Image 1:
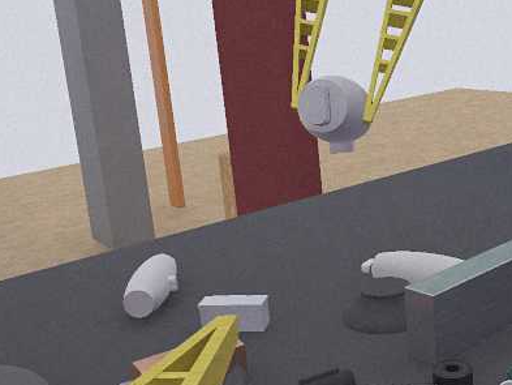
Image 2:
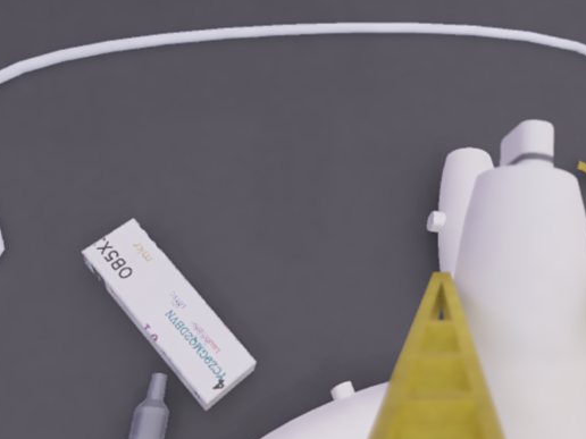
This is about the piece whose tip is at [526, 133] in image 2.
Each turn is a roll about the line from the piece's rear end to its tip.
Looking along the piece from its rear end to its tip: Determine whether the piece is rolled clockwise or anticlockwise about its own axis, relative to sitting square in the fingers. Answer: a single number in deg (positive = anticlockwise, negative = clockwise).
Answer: -13
